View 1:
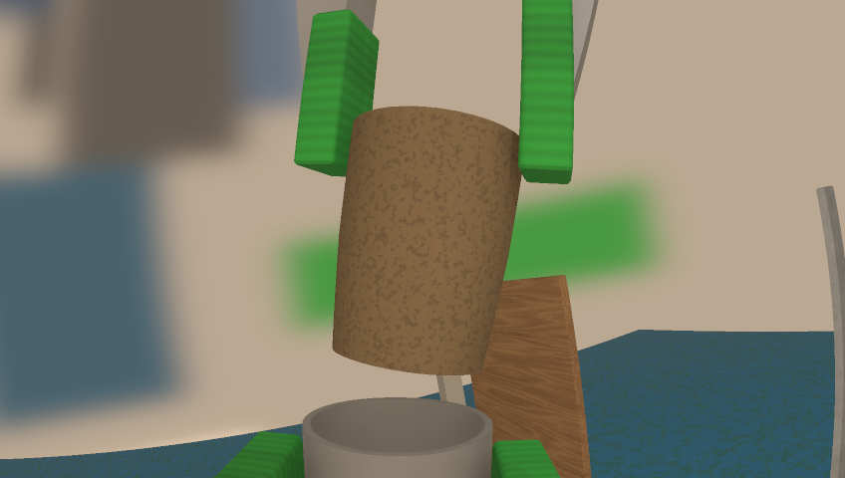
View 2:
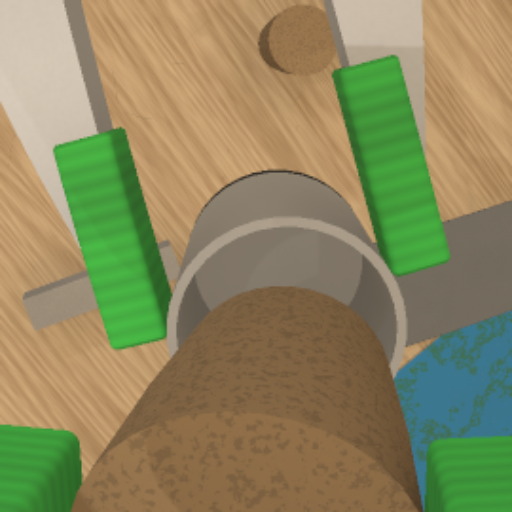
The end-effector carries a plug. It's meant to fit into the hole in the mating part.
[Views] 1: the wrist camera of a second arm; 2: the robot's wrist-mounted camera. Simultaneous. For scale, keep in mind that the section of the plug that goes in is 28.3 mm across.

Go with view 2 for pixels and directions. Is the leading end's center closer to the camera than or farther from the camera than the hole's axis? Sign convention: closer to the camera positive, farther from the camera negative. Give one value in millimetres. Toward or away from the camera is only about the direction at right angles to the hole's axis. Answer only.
-2.8

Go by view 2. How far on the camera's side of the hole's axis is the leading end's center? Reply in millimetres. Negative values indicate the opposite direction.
-2.8

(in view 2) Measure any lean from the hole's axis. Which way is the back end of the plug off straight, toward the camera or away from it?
Away from the camera, by 2.3°.

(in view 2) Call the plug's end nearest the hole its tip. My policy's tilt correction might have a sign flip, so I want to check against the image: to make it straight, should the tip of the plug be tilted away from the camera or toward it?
The tip should be tilted away from the camera.

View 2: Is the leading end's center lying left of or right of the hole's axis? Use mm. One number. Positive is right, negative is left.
-1.0

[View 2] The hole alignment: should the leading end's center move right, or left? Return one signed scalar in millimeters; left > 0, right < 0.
-1.0

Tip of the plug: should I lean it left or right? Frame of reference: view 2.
Left.

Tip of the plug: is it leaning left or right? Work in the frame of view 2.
Right.
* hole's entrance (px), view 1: [397, 421]
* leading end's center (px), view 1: [407, 357]
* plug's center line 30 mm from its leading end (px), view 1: [432, 181]
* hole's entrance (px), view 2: [287, 333]
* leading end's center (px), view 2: [285, 384]
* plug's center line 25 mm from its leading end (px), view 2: [262, 492]
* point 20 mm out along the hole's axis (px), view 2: [294, 391]
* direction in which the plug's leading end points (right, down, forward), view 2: [0.06, -0.07, 1.00]
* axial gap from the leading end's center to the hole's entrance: 10.4 mm
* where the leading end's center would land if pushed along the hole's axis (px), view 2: [281, 355]
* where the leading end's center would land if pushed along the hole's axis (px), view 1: [407, 416]

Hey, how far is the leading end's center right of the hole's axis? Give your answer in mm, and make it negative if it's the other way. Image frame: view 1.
1.6

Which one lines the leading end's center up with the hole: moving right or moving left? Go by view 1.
left
